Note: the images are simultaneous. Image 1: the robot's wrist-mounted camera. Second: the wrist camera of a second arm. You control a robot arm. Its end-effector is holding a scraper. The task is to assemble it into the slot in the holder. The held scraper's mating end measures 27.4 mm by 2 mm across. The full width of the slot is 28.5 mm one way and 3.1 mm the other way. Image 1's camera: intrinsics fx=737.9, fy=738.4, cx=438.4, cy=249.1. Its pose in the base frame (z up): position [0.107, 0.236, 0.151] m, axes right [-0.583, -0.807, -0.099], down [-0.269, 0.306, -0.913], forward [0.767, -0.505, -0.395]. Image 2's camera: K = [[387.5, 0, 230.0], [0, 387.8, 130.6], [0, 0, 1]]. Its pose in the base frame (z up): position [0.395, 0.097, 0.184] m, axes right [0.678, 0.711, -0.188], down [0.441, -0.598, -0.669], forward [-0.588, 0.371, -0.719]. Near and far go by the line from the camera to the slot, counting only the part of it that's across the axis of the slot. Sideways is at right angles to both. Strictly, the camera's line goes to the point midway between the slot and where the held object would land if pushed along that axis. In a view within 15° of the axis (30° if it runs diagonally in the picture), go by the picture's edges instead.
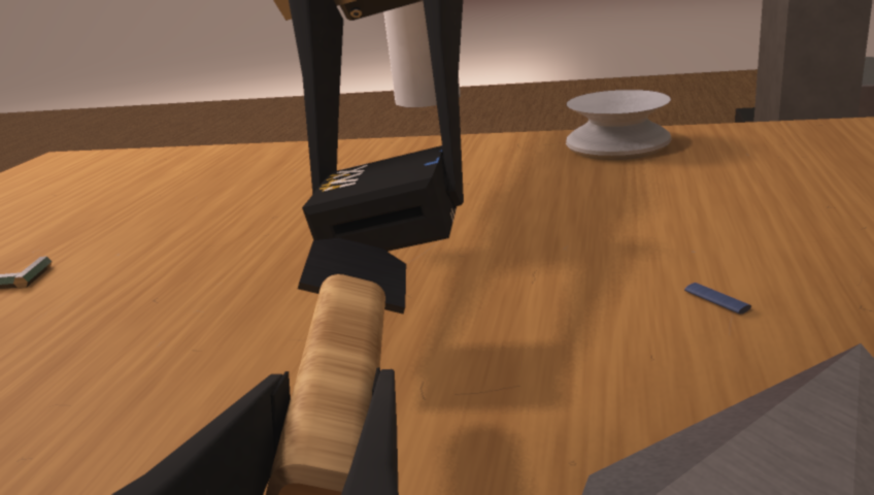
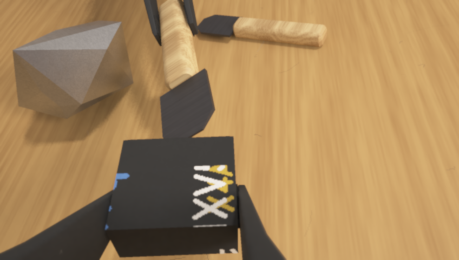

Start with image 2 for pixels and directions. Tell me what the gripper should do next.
Tilt the scraper's rear end 8° to the right and 3° toward the viewer, pivoting on its leading end. Twist it 31° anticlockwise, as seen from its rear end. Move the scraper 4.6 mm to the left and 2.5 mm toward the viewer. Then slide it straight in.

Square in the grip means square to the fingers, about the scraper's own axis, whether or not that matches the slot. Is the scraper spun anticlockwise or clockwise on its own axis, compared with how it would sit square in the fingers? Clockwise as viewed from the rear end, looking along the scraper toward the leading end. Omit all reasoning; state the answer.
Clockwise
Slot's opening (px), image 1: (376, 221)
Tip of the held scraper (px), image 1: (361, 244)
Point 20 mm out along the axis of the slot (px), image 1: (363, 246)
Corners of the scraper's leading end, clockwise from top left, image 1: (339, 237), (383, 248), (382, 251), (338, 240)
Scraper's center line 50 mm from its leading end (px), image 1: (347, 325)
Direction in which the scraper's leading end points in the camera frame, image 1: [-0.03, -0.38, 0.92]
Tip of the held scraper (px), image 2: (190, 137)
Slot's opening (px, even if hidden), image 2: (178, 149)
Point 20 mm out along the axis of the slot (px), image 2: (180, 113)
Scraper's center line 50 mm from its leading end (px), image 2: (180, 66)
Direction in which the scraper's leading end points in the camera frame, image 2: [0.17, 0.71, -0.68]
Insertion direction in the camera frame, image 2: [0.03, 0.74, -0.67]
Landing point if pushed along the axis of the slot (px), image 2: (189, 153)
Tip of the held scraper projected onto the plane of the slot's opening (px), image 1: (367, 233)
